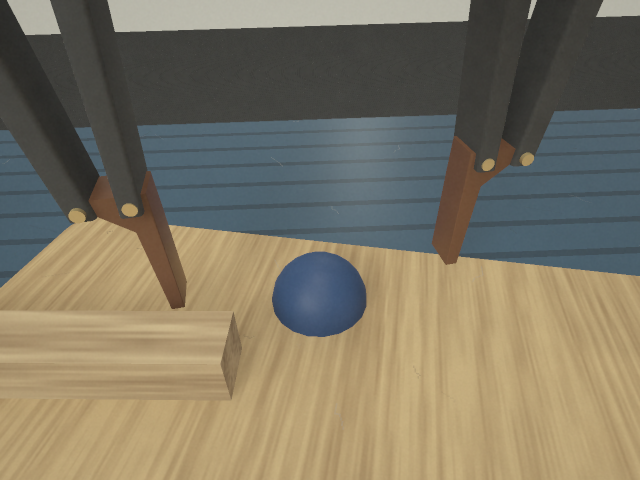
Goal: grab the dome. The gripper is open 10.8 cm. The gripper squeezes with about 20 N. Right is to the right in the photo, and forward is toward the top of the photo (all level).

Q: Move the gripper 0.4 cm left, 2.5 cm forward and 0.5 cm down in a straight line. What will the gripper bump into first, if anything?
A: Nothing
